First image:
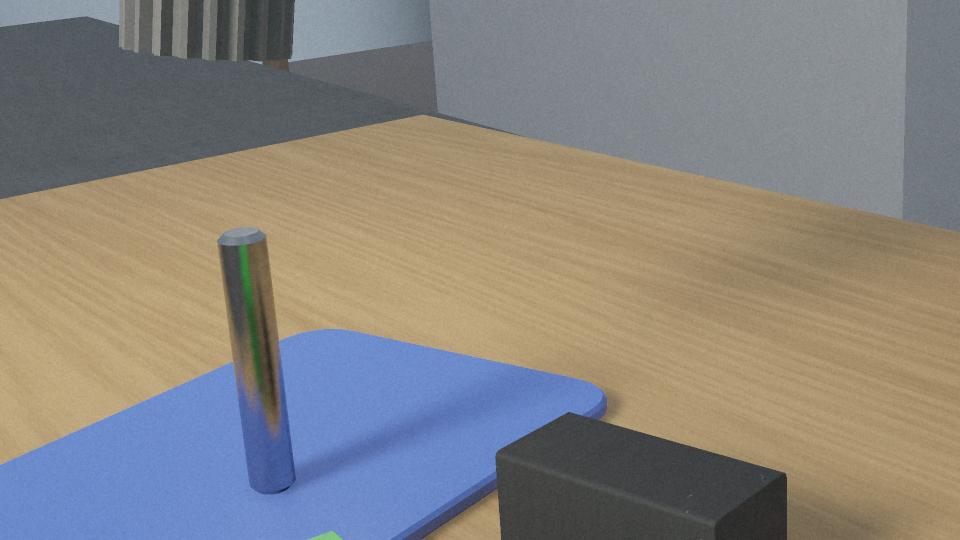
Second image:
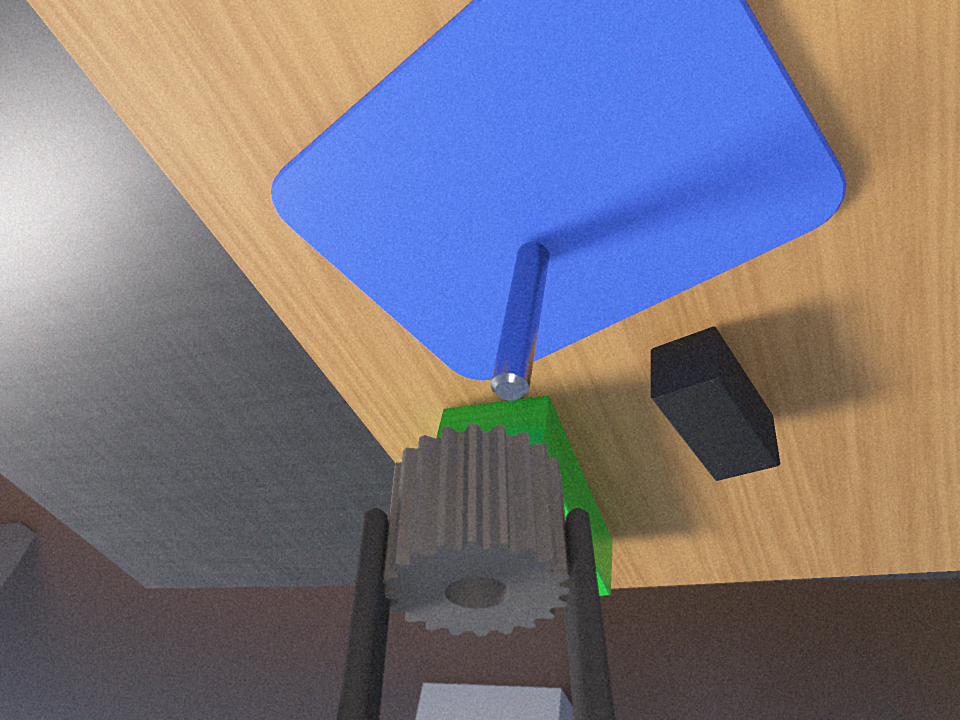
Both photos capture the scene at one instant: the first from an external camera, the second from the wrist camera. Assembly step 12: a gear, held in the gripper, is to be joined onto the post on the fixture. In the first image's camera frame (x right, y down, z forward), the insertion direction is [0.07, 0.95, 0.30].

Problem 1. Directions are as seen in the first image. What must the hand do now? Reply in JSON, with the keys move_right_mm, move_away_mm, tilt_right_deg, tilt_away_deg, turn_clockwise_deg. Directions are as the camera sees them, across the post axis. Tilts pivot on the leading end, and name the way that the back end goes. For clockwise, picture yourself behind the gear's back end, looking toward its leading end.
{"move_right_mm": 2.0, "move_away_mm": -10.7, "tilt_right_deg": -9, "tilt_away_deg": -2, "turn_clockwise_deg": 0}
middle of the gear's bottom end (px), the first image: (206, 51)
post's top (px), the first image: (240, 231)
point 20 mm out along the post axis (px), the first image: (227, 123)
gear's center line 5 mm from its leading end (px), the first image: (207, 23)
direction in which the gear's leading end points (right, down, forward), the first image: [-0.08, 0.97, 0.24]
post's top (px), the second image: (509, 391)
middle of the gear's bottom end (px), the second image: (477, 478)
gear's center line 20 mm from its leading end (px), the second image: (477, 576)
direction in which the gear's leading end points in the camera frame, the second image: [0.00, -0.69, 0.72]
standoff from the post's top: 31.6 mm
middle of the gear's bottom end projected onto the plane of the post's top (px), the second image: (501, 357)
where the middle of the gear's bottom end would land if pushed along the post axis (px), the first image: (228, 218)
